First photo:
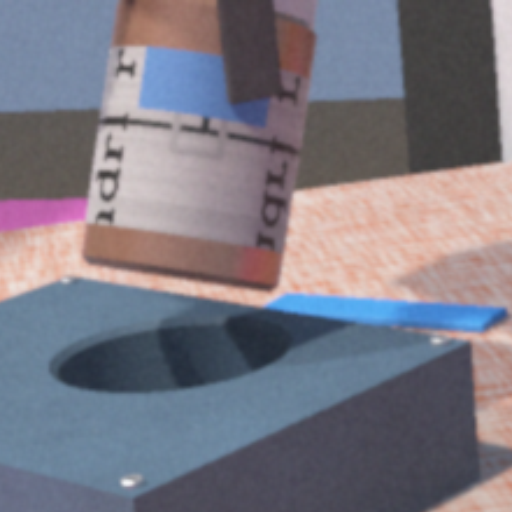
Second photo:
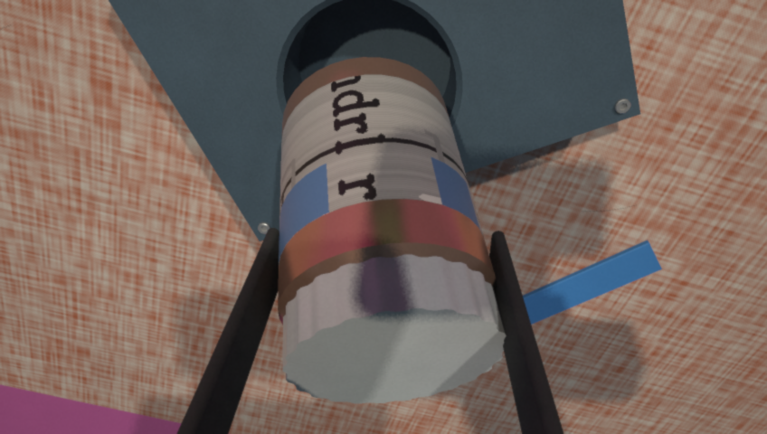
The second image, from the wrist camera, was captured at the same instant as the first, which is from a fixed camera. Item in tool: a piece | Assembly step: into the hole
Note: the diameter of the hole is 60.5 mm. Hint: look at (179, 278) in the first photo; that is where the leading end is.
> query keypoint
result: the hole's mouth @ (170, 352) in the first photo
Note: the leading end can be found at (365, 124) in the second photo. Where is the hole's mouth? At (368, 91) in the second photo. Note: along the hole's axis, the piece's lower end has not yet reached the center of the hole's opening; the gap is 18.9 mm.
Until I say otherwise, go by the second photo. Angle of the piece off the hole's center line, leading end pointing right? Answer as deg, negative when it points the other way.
-13

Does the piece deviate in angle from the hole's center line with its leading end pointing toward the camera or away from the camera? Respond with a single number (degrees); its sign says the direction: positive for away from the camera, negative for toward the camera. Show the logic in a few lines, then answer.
Leading end at (365, 124)
50 mm back along its center line: (381, 252)
If it were straight, that would be at (349, 200)
The difference has a component of 51.9 px away from the camera
At about 3.45 px/mm, that's 51.9 / 3.45 = 15.0 mm
Its back end leans asin(15.0 / 50) = 17° that way, so its leading end points toward the camera
Final answer: -17

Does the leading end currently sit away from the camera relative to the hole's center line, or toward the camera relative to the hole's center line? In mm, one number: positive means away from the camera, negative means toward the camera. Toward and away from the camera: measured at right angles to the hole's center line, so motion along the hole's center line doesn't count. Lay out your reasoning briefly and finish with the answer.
The second photo: leading end at (365, 124), hole at (368, 91)
The first photo: leading end at (179, 278), hole at (170, 352)
Let g be the gap along the axis, d the offset away from the second photo's camera, and s the offset to the right in the second photo
s ≈ 1.0 mm
In the second photo it looks 10.2 mm out along the axis: 0.3 g + 0.95 d - 0.01 s = 10.2
In the first photo it looks 18.5 mm out along the axis: 0.96 g + 0.04 d + 0.29 s = 18.5
Solving: g = 18.8 mm, d = 4.8 mm
Final answer: 4.8

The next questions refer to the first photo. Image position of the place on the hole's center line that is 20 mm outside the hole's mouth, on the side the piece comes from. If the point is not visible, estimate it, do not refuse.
(161, 278)

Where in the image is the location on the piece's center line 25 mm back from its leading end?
(193, 181)

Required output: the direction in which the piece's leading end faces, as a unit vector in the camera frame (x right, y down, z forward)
[-0.15, 0.98, 0.11]

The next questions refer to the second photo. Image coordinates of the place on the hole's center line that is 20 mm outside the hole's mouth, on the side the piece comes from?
(364, 110)

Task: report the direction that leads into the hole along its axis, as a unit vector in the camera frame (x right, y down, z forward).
[0.04, -0.51, 0.86]

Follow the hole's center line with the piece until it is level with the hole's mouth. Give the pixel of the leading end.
(369, 105)

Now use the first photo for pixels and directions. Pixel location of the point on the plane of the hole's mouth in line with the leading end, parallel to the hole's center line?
(187, 348)

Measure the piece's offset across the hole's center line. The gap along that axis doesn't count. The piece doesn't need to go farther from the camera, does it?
No, it doesn't.

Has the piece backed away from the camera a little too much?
Yes

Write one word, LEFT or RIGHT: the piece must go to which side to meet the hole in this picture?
LEFT

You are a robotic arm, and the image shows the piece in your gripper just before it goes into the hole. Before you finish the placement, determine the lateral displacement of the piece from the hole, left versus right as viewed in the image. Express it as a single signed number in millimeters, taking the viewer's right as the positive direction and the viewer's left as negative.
+4.5 mm
